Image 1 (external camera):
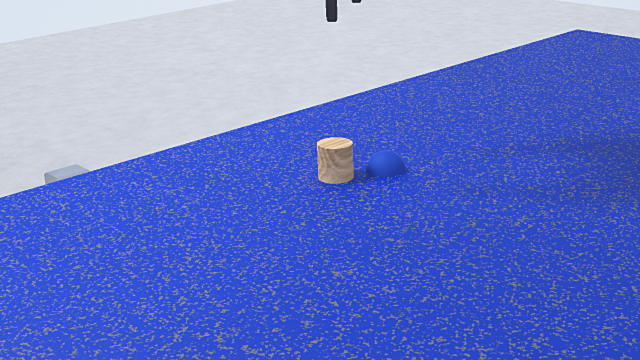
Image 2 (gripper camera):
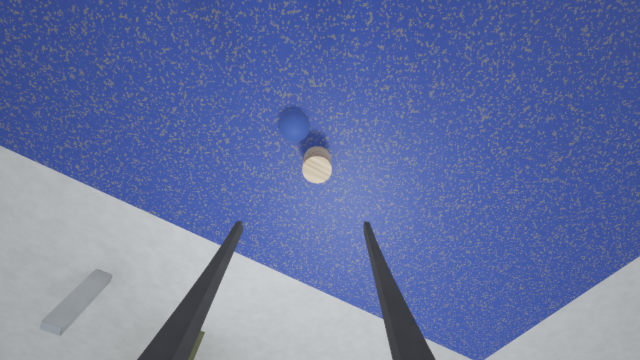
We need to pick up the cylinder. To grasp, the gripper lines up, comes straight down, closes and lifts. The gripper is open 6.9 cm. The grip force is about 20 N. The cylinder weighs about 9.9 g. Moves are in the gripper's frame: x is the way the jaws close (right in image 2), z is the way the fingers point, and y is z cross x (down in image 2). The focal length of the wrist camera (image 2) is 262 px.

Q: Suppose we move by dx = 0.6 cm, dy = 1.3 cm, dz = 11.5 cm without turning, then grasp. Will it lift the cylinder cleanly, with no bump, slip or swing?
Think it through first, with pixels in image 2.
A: Open fingertips: (281, 167) and (351, 167)
Their height above the table: 1.2 cm
Way in: clear.
The fingers overlap it by 1.6 cm from their tips.
Width at the pads: 2.6 cm
Once gripped, the pads press on it about 5° from head-on.
Weight: about 9.9 g
Center of mass: (317, 164), 0.4 cm horizontally from the middle of where it's gripped
The pads can hold that.
Answer: Yes
